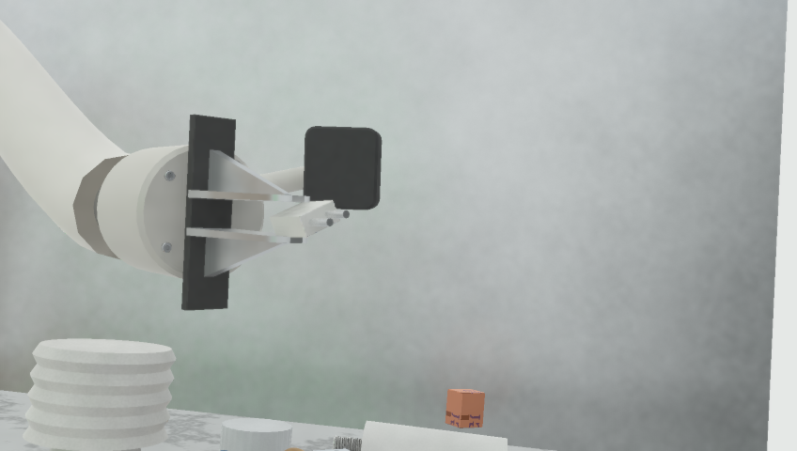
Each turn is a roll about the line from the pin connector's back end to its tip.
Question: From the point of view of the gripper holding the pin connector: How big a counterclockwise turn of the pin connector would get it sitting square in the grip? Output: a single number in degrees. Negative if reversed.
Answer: 24

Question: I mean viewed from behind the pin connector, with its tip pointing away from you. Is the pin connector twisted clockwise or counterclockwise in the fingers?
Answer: Clockwise

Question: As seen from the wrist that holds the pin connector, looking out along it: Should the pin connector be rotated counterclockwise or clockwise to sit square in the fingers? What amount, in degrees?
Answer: 24 degrees counterclockwise
